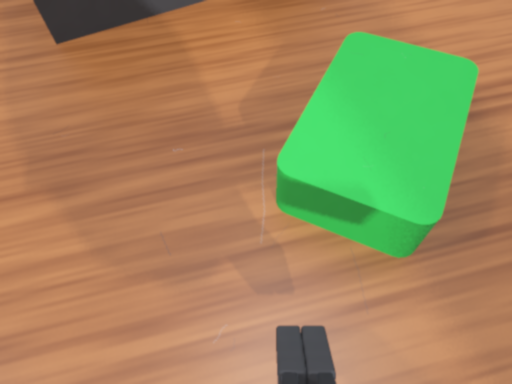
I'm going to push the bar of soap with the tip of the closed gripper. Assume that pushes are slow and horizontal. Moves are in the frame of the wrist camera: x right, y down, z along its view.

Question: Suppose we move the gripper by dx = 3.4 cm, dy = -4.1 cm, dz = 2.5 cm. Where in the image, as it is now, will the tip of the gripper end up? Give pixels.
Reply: (385, 198)

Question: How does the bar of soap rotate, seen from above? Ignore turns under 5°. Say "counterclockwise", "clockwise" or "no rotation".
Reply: counterclockwise

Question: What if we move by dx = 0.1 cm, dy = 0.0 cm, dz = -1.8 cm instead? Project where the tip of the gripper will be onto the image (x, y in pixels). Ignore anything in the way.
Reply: (310, 364)
